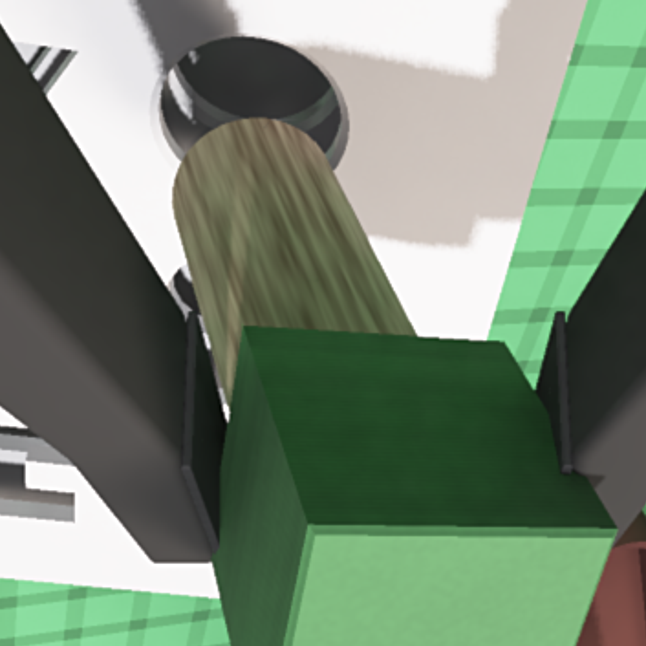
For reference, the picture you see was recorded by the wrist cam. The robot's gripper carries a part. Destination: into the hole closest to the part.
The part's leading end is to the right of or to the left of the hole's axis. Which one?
Right
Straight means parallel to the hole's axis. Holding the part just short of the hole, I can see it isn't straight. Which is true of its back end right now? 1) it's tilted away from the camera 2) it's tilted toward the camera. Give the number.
2
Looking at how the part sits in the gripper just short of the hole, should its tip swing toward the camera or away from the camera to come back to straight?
Its tip should swing 13° toward the camera.
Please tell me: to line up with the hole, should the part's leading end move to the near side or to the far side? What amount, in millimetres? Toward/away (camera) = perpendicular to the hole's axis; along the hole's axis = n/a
Near side, 1.4 mm
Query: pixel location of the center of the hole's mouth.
(250, 124)
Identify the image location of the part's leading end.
(254, 197)
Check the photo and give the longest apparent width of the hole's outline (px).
185 px
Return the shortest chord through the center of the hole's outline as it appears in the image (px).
156 px
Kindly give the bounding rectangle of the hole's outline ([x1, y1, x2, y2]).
[158, 40, 341, 199]
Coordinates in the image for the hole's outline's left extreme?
(157, 111)
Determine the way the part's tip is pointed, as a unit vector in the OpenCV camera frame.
[-0.26, -0.60, 0.76]
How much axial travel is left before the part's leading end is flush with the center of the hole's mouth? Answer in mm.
12.7 mm
